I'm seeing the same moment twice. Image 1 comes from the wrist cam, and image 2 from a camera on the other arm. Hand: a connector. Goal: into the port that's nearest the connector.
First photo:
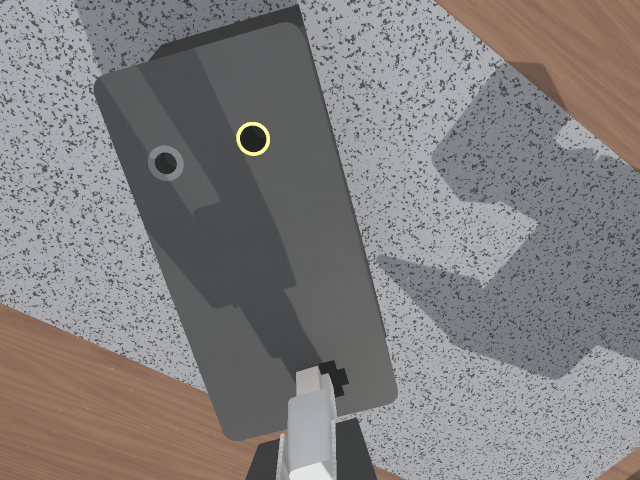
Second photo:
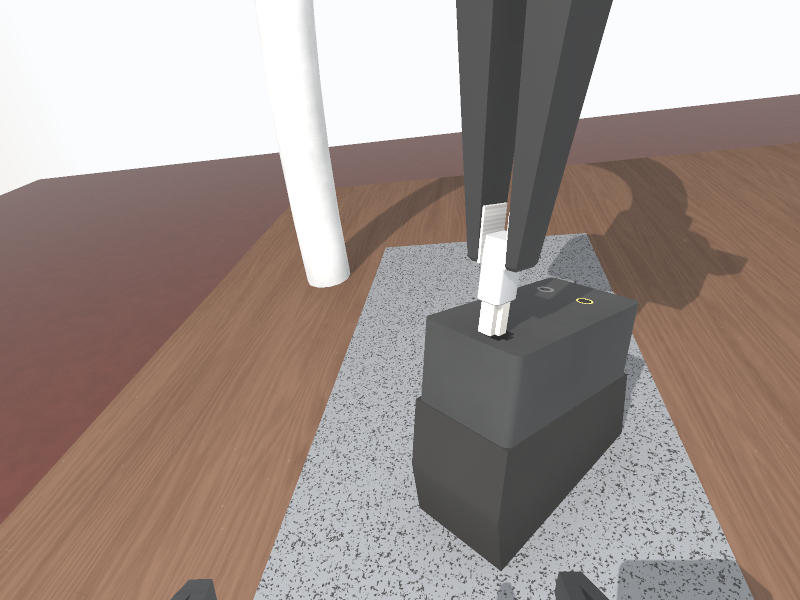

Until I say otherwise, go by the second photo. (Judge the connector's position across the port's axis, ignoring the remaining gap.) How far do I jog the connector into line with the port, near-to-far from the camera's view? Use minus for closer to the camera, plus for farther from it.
-2.6 mm
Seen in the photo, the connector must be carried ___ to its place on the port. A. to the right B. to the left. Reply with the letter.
A
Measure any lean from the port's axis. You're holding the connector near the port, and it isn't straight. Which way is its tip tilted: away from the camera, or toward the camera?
away
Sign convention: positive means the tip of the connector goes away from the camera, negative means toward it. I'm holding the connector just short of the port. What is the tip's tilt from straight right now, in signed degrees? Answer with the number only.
2.0
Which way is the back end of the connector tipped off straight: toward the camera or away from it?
The back end is tipped toward the camera.
